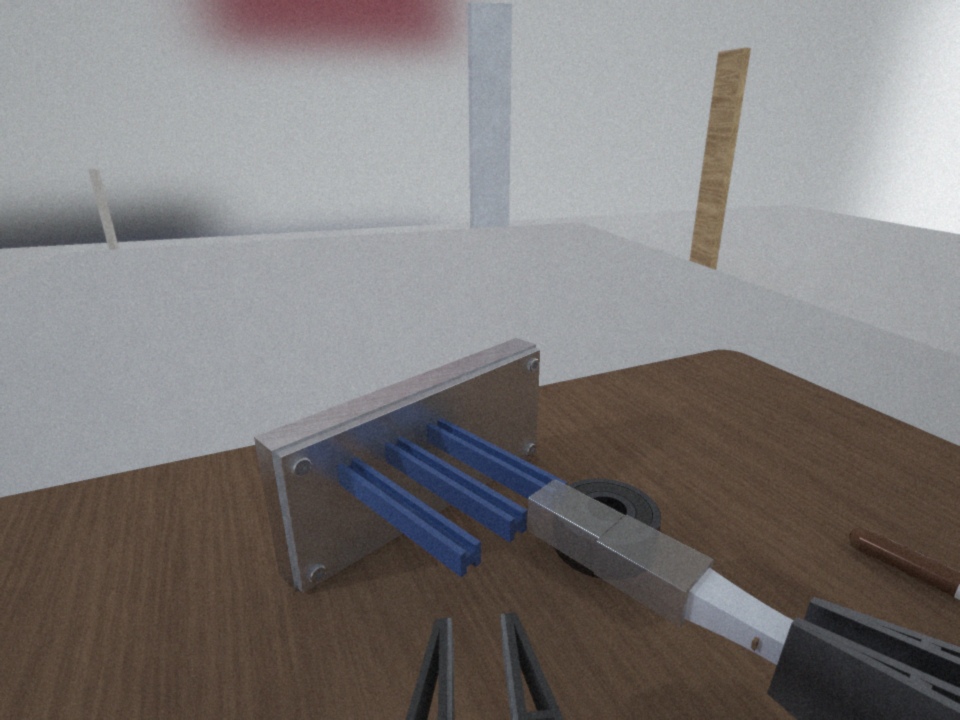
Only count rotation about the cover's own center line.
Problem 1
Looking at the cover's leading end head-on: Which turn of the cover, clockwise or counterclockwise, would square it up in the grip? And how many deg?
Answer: Counterclockwise, 20 degrees
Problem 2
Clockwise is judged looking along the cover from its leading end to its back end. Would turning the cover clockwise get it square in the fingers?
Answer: No
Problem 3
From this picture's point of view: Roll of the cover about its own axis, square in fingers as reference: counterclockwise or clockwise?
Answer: Counterclockwise
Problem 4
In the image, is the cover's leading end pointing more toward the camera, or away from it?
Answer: Away
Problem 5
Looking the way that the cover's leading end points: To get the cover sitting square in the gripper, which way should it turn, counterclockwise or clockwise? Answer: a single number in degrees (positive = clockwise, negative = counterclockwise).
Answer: 20
